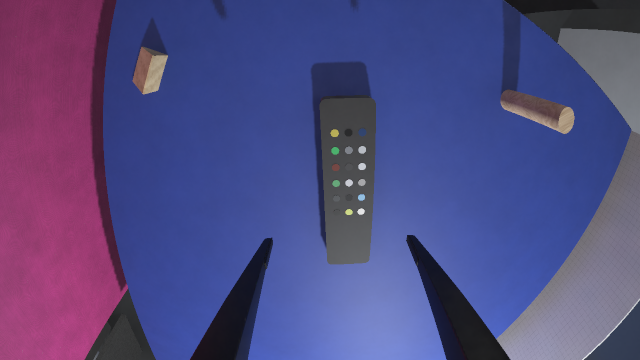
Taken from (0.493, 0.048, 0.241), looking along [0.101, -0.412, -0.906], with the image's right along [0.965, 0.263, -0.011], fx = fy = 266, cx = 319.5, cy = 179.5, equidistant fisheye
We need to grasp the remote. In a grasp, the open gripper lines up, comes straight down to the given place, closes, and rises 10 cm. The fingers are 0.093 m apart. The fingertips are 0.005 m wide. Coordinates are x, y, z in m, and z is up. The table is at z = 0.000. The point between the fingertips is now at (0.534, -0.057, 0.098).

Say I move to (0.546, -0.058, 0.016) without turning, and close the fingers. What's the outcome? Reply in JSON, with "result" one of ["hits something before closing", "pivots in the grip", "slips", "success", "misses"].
{"result": "success"}
